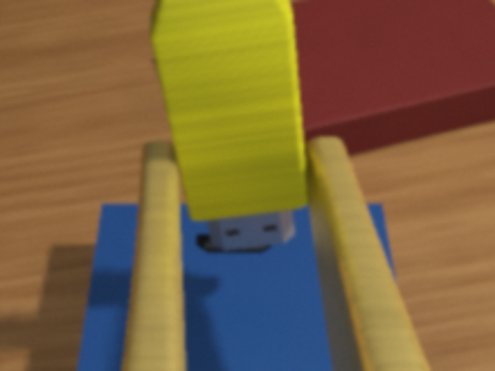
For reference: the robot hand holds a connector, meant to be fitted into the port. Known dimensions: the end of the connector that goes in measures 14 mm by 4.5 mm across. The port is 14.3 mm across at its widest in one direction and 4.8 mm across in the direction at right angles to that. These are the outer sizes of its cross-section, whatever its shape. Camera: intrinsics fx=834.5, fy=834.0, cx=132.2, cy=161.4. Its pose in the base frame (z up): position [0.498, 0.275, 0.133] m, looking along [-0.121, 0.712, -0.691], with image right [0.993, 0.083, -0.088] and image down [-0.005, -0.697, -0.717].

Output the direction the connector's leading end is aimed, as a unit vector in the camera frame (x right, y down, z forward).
[0.20, 0.74, 0.64]
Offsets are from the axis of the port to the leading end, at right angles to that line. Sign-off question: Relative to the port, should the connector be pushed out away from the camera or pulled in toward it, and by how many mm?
Out away from the camera, 9.3 mm
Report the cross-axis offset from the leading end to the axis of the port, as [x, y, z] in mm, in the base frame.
[-3.1, 9.4, 0.0]
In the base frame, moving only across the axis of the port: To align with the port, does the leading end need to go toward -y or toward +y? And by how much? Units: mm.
+y, 9.4 mm
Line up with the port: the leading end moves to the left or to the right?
Left
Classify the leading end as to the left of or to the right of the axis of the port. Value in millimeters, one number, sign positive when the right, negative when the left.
3.3
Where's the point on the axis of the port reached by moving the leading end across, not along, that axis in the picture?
(233, 197)
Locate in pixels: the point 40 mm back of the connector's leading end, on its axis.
(222, 40)
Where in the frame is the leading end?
(252, 238)
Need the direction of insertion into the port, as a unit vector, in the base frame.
[0.00, 0.00, -1.00]
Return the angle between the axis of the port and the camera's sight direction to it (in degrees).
40 degrees
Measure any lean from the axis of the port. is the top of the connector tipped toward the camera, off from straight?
no
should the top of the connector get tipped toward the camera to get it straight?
yes
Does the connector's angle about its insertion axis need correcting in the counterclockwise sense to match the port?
No.
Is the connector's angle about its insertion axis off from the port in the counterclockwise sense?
Yes.
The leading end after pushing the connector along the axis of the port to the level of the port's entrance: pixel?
(252, 283)
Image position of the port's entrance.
(234, 243)
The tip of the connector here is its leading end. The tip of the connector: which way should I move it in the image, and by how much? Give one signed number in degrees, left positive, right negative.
7°
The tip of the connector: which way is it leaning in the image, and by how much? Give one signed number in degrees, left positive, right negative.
-7°
